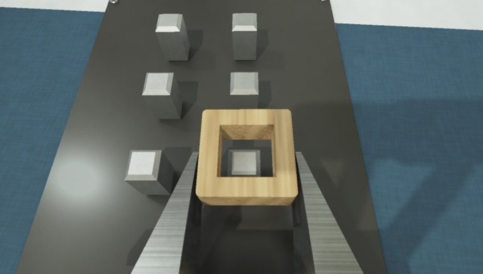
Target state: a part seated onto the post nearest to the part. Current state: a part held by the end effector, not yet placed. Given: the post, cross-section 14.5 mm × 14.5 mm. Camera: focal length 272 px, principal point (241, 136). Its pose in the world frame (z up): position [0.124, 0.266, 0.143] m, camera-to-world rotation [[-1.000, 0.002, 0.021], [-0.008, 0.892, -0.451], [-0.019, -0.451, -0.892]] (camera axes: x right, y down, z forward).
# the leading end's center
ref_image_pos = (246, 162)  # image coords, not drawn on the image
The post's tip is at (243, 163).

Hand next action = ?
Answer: It's lined up and straight, so guide it straight on.

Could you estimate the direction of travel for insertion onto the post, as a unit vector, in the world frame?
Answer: [0.00, 0.00, -1.00]

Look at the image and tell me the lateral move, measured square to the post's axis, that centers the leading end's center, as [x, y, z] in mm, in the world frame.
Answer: [1.2, -0.5, 0.0]

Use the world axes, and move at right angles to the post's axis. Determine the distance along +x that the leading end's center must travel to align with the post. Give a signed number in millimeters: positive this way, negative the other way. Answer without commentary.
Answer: 1.2

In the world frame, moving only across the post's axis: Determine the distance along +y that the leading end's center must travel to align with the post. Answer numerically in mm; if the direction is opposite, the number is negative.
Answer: -0.5

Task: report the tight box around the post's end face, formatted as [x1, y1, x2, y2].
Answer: [231, 152, 256, 174]

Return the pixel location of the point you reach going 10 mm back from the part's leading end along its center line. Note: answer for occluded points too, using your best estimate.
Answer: (246, 153)

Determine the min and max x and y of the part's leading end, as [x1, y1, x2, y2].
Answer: [201, 125, 292, 205]

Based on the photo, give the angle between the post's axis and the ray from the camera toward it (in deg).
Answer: 21

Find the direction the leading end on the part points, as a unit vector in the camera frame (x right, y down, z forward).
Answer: [0.02, 0.45, 0.89]

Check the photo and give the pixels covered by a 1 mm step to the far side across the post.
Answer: 2.1

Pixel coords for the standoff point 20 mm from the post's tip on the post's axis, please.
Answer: (243, 143)

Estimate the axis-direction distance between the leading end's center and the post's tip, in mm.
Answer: 2.0

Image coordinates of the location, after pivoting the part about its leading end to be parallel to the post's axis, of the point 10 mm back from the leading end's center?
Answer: (246, 153)

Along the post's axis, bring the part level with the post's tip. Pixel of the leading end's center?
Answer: (246, 164)
